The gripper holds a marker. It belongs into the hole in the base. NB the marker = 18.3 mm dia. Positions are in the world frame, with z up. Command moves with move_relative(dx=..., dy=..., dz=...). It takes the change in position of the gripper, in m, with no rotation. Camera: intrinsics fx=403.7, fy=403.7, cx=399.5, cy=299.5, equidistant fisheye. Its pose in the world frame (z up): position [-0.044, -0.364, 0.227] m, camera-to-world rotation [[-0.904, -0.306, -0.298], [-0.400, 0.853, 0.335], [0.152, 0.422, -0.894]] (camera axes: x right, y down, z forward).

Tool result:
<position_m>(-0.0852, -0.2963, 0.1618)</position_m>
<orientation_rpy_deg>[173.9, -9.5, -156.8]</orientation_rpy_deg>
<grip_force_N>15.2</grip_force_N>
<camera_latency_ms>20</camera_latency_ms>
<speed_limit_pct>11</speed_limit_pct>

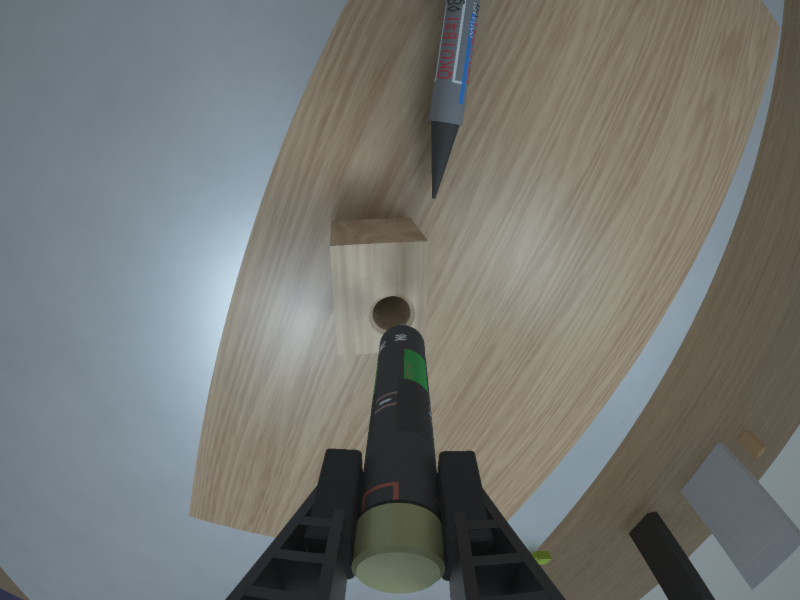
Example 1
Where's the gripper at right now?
(-0.0852, -0.2963, 0.1618)
